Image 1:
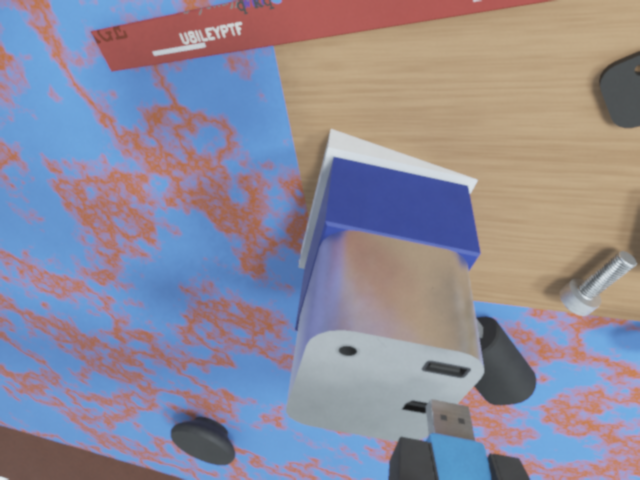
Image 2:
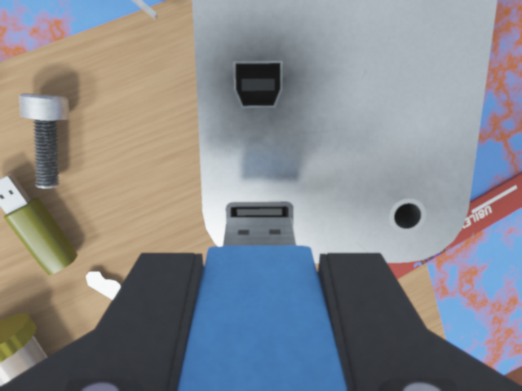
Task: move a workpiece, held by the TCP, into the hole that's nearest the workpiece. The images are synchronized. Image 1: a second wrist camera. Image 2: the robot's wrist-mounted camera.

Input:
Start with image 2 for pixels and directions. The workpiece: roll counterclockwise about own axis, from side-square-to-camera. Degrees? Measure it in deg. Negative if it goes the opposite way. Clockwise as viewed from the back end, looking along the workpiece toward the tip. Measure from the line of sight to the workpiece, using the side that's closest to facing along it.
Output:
-1

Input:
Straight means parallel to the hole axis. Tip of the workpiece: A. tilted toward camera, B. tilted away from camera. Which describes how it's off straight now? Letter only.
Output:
A

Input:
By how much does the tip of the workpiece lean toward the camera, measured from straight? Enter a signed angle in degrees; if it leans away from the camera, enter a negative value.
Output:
8°

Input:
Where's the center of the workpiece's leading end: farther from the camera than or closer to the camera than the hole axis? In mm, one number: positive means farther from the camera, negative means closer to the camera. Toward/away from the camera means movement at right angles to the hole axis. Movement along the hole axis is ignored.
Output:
-1.8

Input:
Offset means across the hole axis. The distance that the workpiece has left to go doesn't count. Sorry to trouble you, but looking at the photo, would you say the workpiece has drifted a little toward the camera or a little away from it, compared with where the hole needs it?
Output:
toward

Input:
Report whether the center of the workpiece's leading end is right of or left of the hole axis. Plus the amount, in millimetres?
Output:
0.1 mm left

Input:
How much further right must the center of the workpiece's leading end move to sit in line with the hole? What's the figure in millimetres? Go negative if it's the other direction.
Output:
0.1

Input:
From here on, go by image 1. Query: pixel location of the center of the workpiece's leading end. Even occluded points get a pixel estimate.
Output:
[447, 406]

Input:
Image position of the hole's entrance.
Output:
[445, 369]

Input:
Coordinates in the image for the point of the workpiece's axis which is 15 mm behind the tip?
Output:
[454, 454]

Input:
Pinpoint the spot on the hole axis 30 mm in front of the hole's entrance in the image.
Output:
[455, 469]

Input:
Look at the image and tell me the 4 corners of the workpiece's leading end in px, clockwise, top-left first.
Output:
[430, 398], [469, 405], [463, 414], [425, 406]

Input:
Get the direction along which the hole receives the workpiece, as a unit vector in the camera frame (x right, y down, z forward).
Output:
[0.10, -0.71, 0.70]

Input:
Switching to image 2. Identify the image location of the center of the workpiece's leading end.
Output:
[259, 227]

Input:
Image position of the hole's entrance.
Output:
[259, 217]

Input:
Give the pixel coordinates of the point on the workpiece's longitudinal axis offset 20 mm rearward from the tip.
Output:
[260, 296]

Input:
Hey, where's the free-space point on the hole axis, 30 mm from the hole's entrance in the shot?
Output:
[258, 285]

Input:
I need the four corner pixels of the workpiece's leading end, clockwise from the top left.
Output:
[226, 217], [291, 216], [291, 238], [226, 238]

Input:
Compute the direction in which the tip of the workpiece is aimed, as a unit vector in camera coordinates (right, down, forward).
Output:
[-0.01, -0.40, 0.92]

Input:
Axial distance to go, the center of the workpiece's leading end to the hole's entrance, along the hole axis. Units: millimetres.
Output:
11.3 mm

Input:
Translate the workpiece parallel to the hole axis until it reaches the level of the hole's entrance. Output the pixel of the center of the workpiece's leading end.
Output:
[259, 209]

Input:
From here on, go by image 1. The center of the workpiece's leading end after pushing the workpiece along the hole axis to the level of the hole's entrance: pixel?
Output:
[443, 372]

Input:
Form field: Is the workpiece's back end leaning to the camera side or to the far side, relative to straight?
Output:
The back end leans 8° to the camera side.

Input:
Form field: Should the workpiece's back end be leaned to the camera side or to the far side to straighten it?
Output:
The back end should be leaned 8° to the far side.
